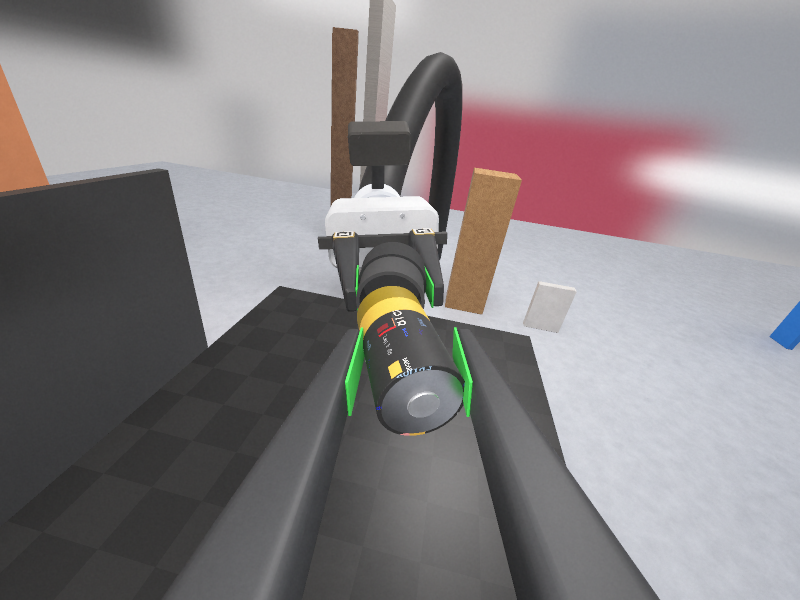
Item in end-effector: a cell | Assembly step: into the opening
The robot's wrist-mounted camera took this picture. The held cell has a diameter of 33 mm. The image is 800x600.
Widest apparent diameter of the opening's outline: 62 px
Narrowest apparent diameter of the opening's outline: 52 px
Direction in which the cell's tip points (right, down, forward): [-0.22, -0.47, 0.85]
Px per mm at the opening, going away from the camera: 1.6
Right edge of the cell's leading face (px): (419,313)
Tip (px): (389,314)

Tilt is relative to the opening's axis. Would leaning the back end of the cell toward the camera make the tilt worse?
Yes

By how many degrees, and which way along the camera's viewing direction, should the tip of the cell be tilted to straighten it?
4° toward the camera
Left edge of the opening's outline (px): (359,299)

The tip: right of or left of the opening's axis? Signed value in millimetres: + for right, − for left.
0.0

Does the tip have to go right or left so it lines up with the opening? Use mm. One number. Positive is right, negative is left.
0.0
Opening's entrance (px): (390,302)
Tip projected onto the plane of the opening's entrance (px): (390,302)
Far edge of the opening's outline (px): (387,327)

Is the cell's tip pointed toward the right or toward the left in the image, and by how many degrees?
Toward the left, 14°

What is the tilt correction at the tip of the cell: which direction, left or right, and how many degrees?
Right, 14°
